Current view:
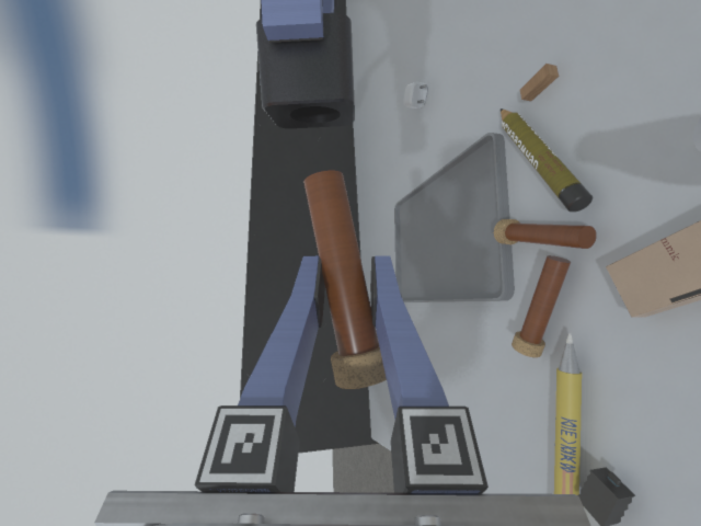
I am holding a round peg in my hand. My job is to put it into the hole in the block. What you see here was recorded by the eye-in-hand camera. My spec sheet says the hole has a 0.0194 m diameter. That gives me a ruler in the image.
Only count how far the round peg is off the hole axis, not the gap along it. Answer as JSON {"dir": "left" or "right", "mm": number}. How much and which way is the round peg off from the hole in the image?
{"dir": "right", "mm": 2}
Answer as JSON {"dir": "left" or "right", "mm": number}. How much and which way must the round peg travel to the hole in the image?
{"dir": "left", "mm": 2}
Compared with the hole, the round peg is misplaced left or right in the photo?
Right
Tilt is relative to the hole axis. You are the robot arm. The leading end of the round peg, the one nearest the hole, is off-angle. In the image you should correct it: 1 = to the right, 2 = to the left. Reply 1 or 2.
1
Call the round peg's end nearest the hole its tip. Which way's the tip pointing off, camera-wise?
Away from the camera.
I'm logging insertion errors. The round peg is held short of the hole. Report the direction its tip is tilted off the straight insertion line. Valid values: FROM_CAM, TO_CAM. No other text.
FROM_CAM
